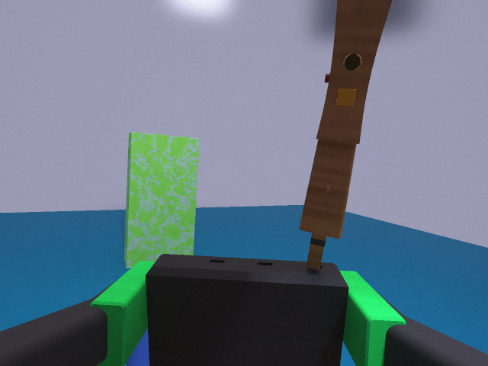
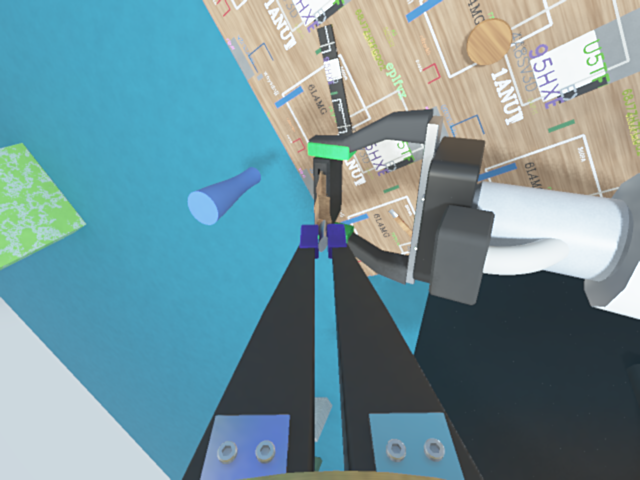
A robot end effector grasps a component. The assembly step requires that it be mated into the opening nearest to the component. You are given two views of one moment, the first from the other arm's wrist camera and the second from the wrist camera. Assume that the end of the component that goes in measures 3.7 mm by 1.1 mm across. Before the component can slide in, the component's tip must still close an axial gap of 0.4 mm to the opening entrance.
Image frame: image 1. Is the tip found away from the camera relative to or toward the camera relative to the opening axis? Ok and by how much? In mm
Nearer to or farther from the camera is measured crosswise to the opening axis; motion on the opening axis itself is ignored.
Toward, 1.6 mm
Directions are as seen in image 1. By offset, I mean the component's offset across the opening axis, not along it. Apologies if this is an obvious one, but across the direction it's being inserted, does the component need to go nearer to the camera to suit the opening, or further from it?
further
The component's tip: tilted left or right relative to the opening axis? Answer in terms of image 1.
Left
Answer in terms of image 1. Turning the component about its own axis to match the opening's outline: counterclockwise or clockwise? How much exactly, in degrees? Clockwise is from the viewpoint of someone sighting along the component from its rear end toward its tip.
Can't tell exactly from this view: somewhere between 6.0° counterclockwise and 40.0° counterclockwise. A closer look or another angle would help.
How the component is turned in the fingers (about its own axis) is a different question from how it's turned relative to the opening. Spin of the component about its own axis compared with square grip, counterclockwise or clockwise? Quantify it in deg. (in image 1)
Hard to tell from this view: somewhere between 31.0° clockwise and 3.0° counterclockwise. A closer look or another angle would help.
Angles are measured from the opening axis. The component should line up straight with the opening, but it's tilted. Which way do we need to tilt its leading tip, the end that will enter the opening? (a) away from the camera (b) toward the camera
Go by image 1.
b
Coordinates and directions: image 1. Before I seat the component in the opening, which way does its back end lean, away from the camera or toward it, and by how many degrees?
Toward the camera, by 16.6 degrees.
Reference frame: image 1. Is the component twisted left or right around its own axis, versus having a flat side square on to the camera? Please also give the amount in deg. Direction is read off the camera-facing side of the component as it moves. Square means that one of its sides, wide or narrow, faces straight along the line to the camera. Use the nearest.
Unclear from this view: probably between 8.0° left and 27.0° right. A closer look or another angle would help.
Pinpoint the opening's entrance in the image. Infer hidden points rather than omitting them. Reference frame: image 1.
x=314, y=266
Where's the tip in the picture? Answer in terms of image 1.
x=312, y=267
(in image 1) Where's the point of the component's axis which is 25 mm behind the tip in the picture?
x=327, y=192
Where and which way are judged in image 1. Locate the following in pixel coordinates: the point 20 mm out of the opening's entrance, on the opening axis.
x=320, y=200
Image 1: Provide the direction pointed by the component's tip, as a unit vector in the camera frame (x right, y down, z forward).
[-0.01, 0.88, 0.47]
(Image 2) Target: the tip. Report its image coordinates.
x=320, y=173
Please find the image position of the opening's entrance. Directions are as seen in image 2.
x=318, y=171
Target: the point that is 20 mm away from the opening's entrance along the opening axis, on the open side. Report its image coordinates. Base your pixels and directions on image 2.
x=309, y=185
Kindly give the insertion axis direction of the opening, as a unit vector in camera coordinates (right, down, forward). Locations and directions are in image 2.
[0.29, -0.54, 0.79]
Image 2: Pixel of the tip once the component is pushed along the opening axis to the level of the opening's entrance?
x=321, y=173
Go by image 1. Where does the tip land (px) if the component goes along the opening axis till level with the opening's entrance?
x=312, y=268
